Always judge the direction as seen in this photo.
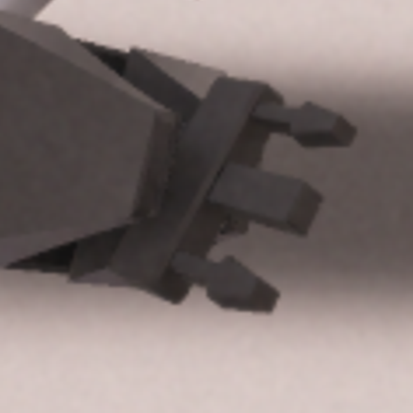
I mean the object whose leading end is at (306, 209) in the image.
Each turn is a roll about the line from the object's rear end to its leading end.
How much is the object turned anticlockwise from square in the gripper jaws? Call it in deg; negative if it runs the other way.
-20
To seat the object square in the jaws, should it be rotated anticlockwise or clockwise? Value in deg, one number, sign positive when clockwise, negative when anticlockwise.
-20
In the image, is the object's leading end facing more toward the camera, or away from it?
toward
